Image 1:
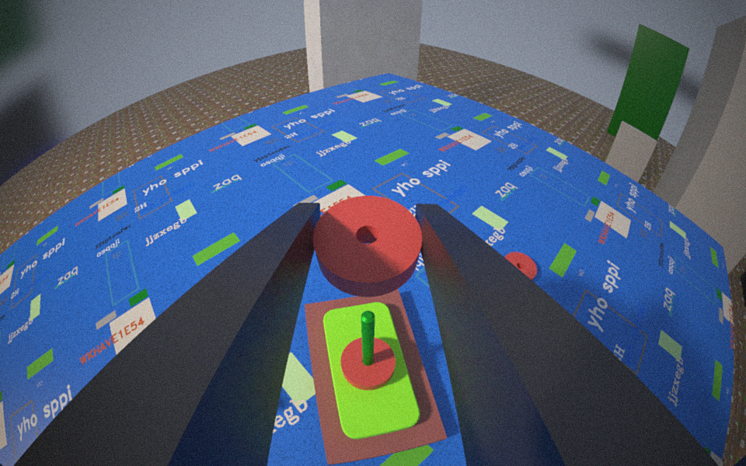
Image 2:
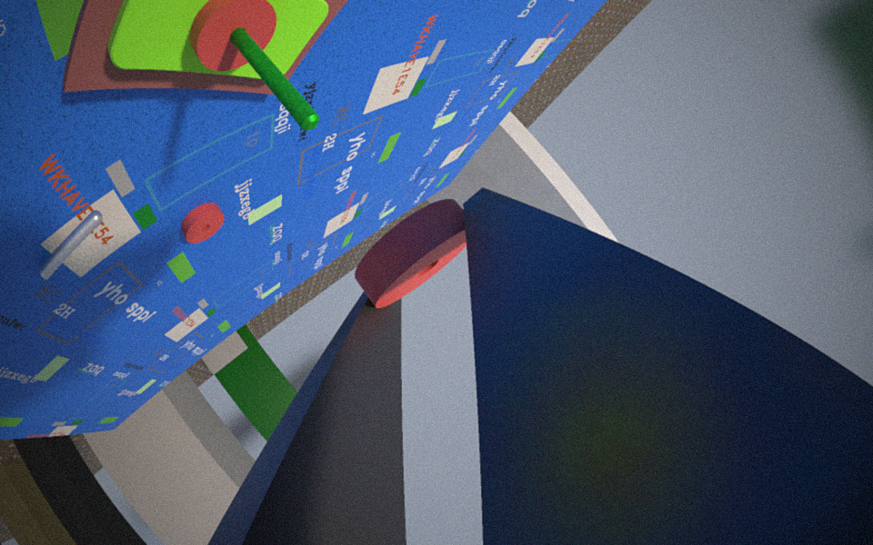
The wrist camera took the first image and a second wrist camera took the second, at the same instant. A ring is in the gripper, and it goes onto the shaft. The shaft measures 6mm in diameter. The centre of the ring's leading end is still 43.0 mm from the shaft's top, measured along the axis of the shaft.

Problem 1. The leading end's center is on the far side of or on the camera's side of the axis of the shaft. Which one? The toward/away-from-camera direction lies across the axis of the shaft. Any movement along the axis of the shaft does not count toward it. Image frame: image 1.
camera's side
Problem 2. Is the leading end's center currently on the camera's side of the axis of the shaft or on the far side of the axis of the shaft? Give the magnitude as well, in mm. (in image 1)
2.7 mm to the camera's side
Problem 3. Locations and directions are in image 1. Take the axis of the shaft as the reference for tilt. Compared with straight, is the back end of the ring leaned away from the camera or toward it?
Toward the camera
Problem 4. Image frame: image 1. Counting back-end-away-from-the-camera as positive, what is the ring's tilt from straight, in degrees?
-8 degrees
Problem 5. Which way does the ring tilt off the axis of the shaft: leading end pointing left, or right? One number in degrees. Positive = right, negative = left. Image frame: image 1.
1
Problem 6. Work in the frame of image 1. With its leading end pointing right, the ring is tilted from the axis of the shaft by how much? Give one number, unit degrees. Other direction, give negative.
1
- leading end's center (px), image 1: x=367, y=251
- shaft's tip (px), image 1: x=368, y=315
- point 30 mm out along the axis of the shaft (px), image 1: x=368, y=271
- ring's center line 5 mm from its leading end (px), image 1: x=367, y=242
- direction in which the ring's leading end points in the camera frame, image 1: [-0.01, 0.62, 0.79]
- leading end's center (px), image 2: x=406, y=241
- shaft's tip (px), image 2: x=313, y=125
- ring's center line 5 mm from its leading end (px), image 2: x=418, y=256
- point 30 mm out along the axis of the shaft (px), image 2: x=377, y=202
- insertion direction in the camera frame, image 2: [-0.64, -0.77, 0.01]
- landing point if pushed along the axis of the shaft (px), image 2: x=308, y=123
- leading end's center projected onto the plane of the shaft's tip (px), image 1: x=367, y=320
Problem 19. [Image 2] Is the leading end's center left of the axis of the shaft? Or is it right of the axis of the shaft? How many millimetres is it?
0.6 mm left
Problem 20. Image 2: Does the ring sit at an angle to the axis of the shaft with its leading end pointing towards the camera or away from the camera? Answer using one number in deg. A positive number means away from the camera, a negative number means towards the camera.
7
